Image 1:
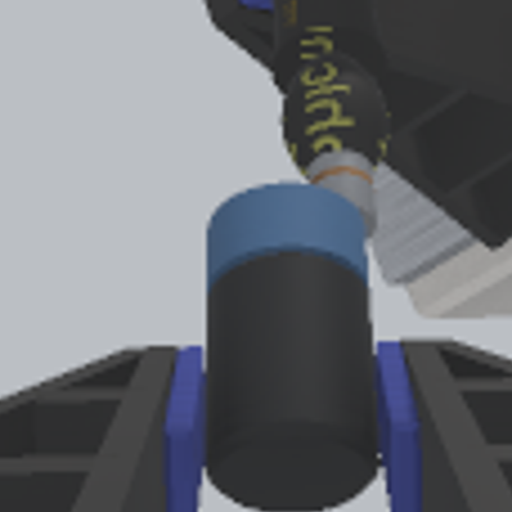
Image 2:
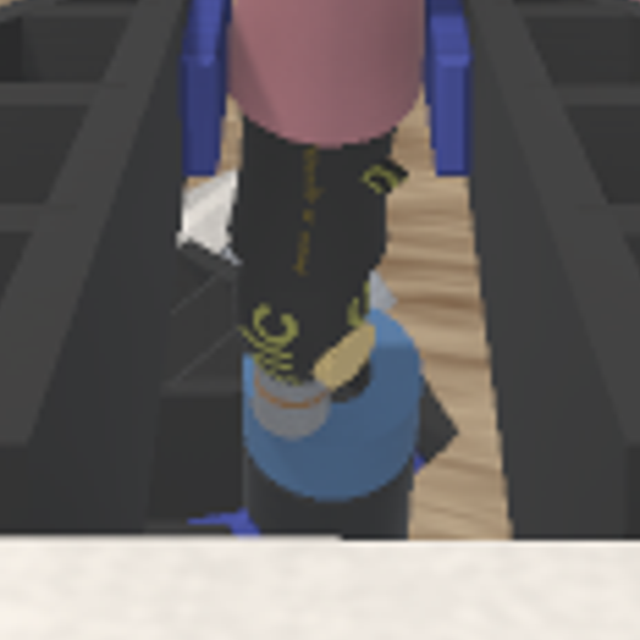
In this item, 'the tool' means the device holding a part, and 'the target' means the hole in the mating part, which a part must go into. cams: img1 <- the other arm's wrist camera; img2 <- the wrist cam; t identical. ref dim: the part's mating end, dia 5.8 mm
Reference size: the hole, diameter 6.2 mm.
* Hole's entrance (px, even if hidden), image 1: (286, 233)
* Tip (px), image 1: (344, 227)
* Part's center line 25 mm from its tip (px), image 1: (326, 29)
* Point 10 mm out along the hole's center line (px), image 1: (283, 145)
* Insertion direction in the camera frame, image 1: [0.01, 0.76, -0.65]
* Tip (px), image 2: (290, 406)
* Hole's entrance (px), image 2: (332, 369)
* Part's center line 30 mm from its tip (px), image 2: (317, 127)
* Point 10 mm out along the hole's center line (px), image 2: (336, 284)
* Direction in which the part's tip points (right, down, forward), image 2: [-0.06, 0.80, 0.60]
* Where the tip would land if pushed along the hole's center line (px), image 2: (290, 412)
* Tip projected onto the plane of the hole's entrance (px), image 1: (345, 233)

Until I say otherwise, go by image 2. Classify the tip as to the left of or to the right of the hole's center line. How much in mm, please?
Left, 3.1 mm

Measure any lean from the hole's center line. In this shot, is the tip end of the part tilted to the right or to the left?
It's tilted to the left.

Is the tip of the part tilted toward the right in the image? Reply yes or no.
no

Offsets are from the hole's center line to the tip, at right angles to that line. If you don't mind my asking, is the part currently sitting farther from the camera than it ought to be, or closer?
closer

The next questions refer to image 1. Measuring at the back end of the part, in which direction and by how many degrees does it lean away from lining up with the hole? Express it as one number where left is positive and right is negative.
+1.6°

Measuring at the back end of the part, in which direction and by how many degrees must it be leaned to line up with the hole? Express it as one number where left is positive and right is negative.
-1.6°
